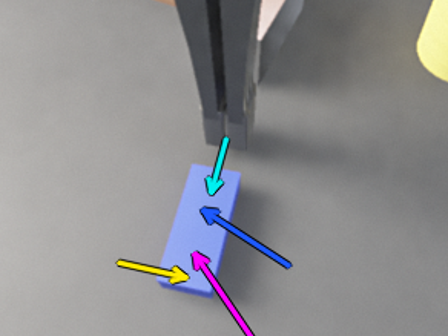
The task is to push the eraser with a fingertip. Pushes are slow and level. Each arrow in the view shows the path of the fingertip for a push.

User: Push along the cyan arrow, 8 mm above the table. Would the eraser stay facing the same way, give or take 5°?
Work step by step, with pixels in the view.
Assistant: The push goes from (226, 139) to (211, 192).
In the view, it goes mostly down.
The center of mass is at (202, 229).
The push's line passes through the center of mass.
Pushing down, through the center of mass, slides it with almost no turn.
Answer: Yes
